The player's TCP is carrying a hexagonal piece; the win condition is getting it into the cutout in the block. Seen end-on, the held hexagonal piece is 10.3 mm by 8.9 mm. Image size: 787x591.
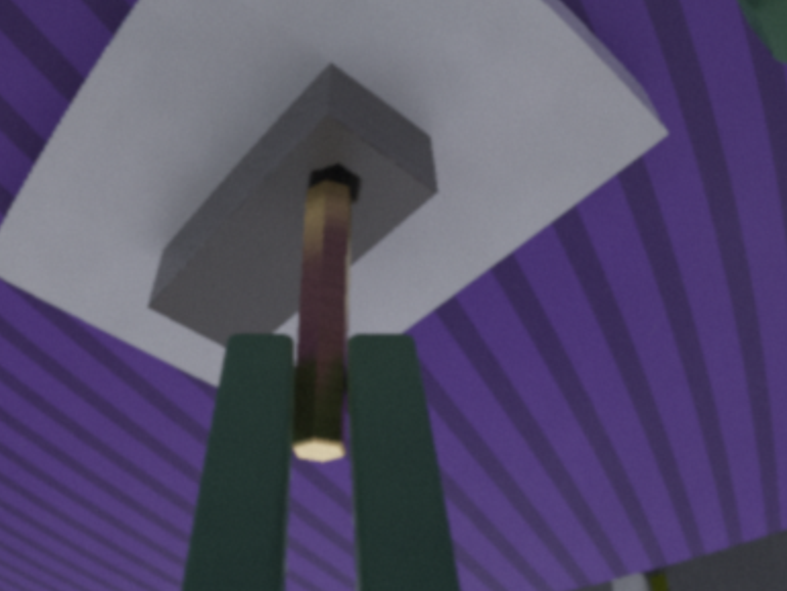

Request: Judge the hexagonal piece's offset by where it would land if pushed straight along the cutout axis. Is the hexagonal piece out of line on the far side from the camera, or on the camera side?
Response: On the far side from the camera, 1 mm.
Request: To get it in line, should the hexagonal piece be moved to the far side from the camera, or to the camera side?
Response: To the camera side, 1 mm.
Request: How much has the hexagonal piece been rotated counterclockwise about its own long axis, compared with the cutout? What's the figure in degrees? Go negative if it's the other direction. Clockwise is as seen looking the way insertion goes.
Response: +18
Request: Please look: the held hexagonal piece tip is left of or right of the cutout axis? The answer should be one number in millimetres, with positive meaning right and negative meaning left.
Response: -1
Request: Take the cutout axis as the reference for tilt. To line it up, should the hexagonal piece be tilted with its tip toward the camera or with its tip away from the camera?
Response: Tilt it 12° with its tip away from the camera.
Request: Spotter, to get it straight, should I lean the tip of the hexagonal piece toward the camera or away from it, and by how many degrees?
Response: Away from the camera, 12°
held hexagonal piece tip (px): (329, 194)
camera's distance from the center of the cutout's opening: 16.1 cm
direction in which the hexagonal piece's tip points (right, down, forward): [0.04, -0.88, 0.47]
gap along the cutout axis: 1 mm
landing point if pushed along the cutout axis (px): (329, 191)
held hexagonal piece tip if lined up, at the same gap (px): (334, 190)
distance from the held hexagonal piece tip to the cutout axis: 2 mm
